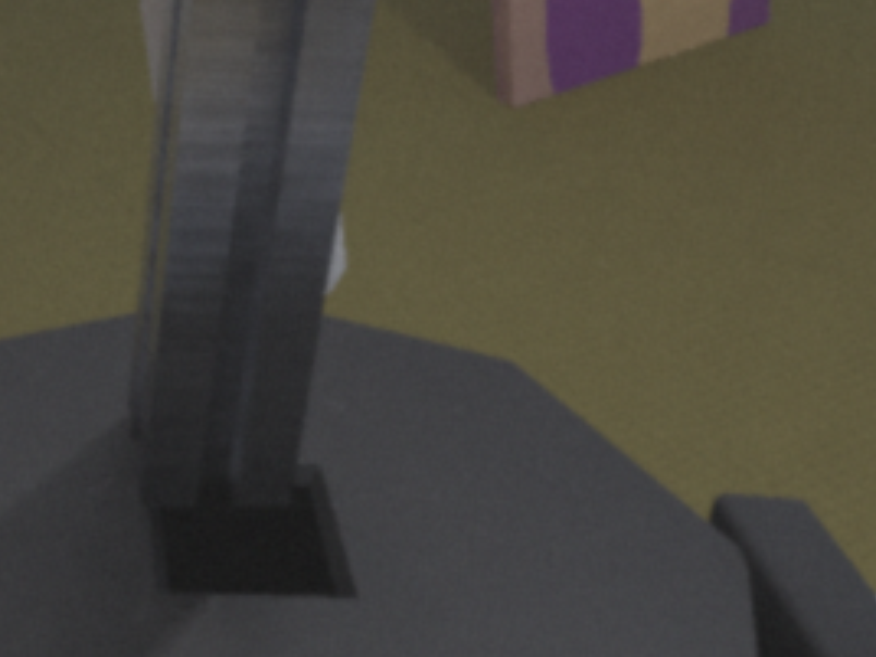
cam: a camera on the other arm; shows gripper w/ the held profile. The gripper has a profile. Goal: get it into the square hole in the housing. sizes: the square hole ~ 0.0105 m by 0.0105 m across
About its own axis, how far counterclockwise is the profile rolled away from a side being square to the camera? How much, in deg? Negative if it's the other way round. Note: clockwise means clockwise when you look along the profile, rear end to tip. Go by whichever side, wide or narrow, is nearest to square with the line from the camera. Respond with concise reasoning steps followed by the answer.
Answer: Across its tip, its midline runs from (133, 452) to (275, 453)
Square to the camera, that would run from (134, 441) to (277, 465)
So it's rolled about 13° counterclockwise
So: 13
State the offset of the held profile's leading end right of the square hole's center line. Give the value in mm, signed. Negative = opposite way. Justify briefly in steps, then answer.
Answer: Tip at (205, 453), square hole at (244, 524)
Gap along the axis ≈ 0.5 mm
Pushed straight in, it lands at (204, 459)
Its miss has a component of 47.0 px left
Scale that way ≈ 14.95 px/mm
Offset = 47.0 / 14.95 = 3.1 mm
So: -3.1
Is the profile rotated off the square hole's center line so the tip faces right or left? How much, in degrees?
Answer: left, 1°
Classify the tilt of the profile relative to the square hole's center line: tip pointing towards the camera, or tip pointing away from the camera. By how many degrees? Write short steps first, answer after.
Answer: Tip at (205, 453)
30 mm back along its center line: (254, 69)
If it were straight, that would be at (249, 54)
The difference has a component of 13.0 px towards the camera
At about 6.09 px/mm, that's 13.0 / 6.09 = 2.1 mm
Its rear end leans asin(2.1 / 30) = 4° that way, so its tip points away from the camera
So: away, 4°
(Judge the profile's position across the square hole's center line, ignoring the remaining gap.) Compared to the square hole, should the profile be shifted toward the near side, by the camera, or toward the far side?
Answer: Toward the near side, 5.9 mm.
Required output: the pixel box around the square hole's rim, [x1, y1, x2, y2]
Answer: [158, 468, 339, 586]
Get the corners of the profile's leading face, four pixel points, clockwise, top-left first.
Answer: (127, 404), (263, 405), (289, 506), (140, 506)
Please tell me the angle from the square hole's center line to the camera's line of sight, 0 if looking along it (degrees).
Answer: 50°
